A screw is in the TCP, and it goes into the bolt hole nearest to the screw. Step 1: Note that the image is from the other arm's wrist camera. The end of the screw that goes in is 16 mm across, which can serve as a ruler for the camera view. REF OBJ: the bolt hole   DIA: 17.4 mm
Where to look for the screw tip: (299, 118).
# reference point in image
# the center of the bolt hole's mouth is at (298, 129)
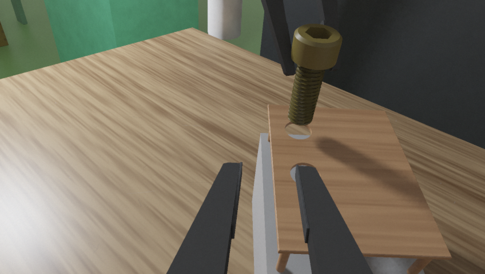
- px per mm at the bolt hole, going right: 1.6
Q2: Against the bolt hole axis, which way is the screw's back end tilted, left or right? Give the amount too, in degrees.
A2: 1 deg left
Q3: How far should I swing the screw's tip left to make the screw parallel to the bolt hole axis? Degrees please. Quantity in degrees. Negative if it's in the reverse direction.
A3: 1
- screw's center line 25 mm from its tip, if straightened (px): (307, 85)
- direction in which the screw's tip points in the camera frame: [-0.05, 0.73, 0.68]
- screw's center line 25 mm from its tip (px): (307, 84)
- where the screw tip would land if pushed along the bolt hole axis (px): (297, 129)
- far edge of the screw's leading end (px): (301, 111)
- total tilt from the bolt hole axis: 1 deg
